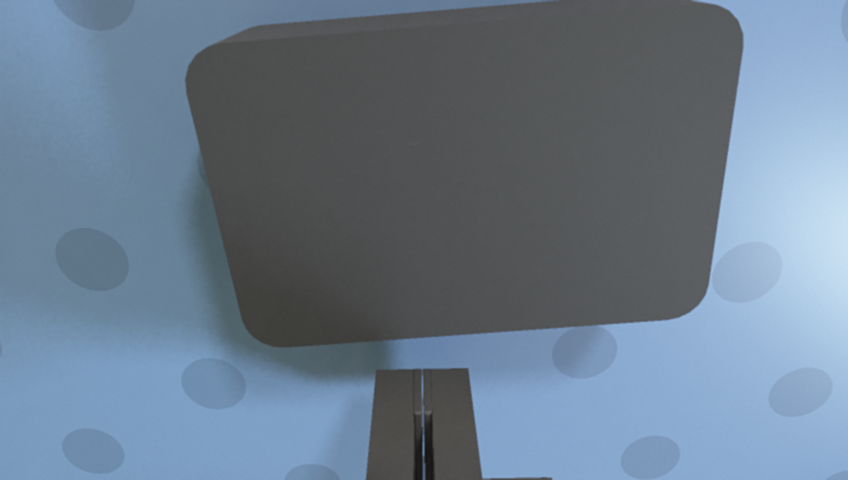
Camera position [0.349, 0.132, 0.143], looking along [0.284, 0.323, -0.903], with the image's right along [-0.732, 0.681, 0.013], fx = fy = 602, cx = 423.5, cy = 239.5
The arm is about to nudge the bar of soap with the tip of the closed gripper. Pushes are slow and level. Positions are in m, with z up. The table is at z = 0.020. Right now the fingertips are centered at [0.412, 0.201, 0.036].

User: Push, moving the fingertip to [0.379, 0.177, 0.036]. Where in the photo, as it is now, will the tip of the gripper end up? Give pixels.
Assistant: [462, 249]

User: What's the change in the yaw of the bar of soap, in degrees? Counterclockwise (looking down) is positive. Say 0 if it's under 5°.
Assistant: 0
